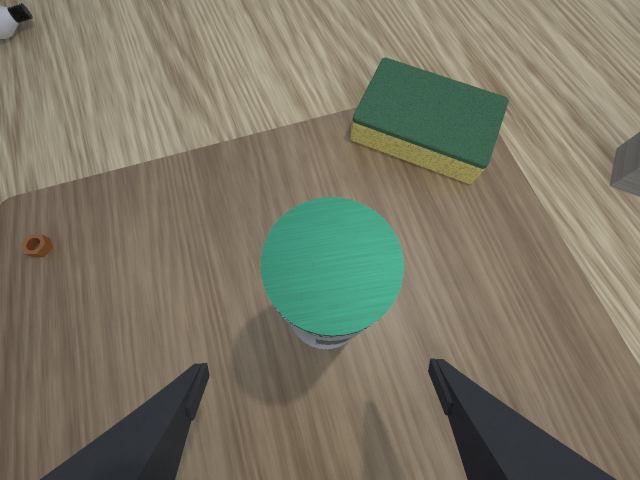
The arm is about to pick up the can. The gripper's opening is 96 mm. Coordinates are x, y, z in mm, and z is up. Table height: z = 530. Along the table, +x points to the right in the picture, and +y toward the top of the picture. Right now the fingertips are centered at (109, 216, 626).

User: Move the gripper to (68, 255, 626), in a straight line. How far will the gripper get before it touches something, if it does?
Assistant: About 29 mm

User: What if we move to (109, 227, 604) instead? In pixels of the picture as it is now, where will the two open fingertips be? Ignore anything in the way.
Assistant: (225, 344) and (412, 340)

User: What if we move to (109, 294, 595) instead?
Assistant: (239, 229) and (398, 227)
